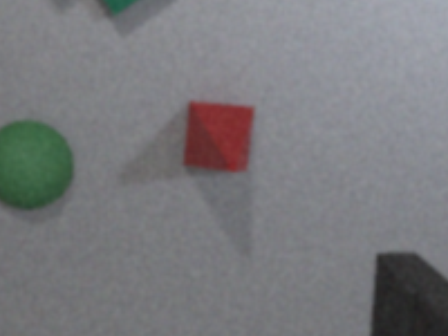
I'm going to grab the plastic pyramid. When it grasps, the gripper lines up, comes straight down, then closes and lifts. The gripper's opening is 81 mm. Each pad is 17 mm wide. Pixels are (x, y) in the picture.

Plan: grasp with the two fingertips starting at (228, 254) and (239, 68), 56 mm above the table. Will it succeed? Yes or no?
Yes
